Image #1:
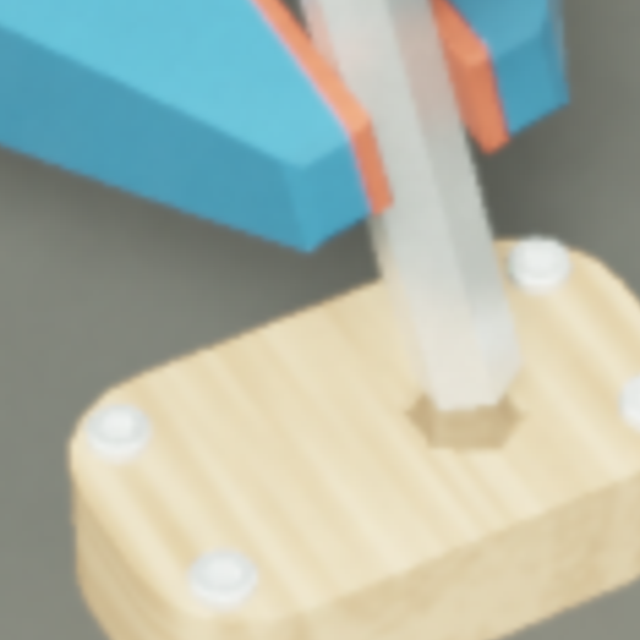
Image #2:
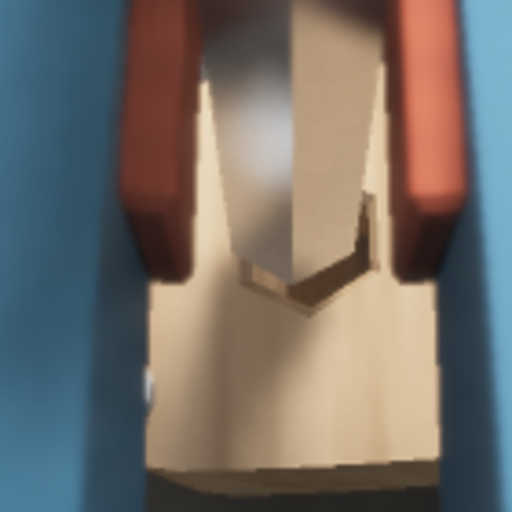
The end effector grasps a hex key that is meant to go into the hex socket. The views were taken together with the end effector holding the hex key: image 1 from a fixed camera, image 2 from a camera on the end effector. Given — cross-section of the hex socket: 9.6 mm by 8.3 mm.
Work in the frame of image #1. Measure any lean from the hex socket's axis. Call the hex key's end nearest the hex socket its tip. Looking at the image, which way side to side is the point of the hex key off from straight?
Right
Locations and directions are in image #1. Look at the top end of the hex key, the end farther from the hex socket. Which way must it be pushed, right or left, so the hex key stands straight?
Right
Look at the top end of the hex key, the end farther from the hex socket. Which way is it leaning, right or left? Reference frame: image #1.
Left
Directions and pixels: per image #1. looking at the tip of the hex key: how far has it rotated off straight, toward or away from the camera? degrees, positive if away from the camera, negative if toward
+7°
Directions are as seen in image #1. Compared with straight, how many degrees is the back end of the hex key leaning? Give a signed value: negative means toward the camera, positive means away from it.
-7°
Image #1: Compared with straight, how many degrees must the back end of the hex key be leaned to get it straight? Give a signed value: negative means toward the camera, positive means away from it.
+7°
